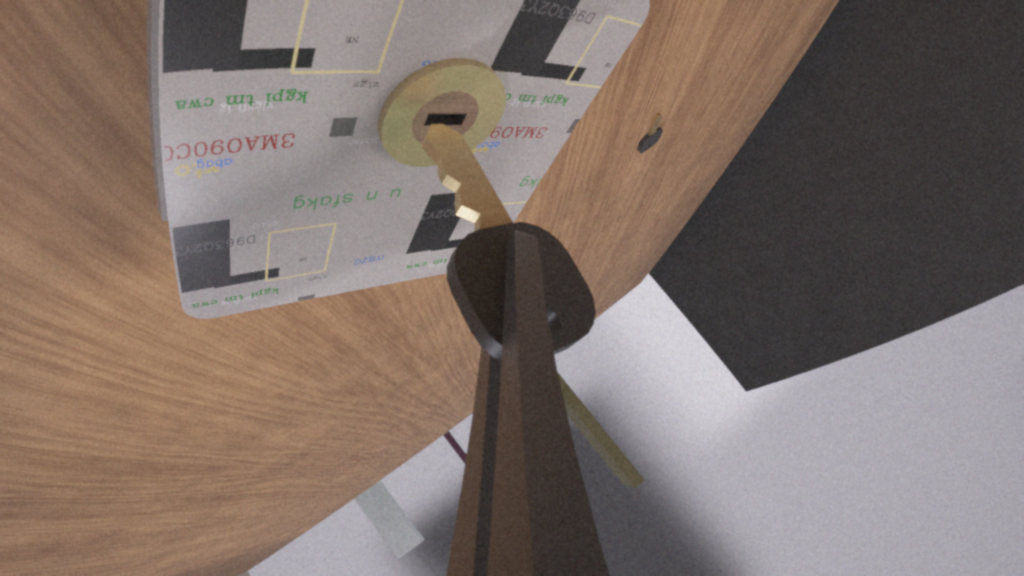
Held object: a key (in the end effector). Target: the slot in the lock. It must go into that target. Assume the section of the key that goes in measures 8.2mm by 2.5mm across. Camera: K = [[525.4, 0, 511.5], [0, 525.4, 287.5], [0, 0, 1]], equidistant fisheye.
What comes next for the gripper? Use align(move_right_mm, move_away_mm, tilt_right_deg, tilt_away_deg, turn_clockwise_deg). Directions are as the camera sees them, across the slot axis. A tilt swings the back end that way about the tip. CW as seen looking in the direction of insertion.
align(2.8, 4.6, 0, -7, 0)

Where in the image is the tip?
(434, 129)

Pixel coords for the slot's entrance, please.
(445, 119)

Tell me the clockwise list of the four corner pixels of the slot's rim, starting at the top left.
(428, 113), (467, 113), (461, 125), (423, 125)

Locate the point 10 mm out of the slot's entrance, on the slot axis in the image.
(465, 153)

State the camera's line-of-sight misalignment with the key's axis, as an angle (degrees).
55.4°

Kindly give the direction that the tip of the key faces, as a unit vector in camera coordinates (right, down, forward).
[-0.46, -0.85, 0.27]

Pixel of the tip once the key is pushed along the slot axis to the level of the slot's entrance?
(425, 113)
